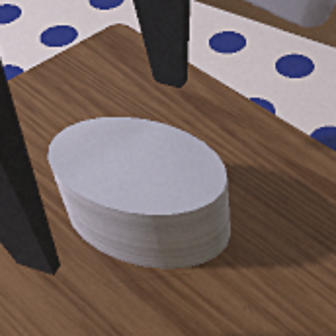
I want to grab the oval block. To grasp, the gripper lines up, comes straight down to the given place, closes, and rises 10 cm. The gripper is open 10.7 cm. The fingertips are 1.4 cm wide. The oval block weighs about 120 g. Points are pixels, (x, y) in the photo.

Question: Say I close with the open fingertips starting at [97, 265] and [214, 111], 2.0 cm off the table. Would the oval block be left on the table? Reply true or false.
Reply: false
